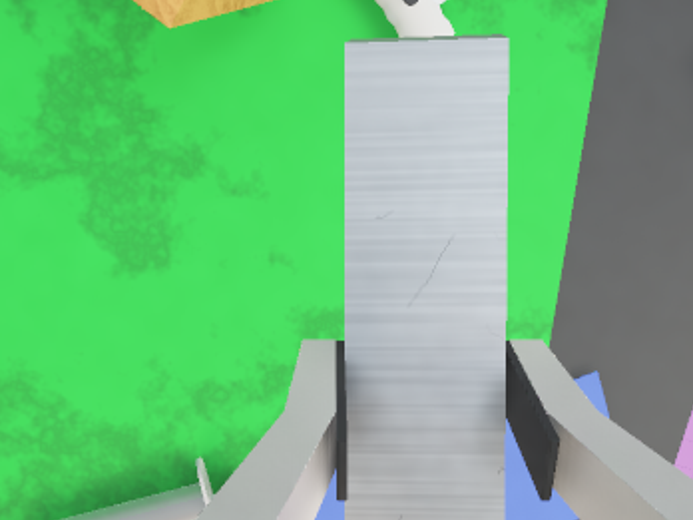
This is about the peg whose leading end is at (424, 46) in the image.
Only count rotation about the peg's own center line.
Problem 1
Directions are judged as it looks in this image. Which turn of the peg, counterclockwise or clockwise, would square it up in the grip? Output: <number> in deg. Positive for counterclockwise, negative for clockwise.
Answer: -5
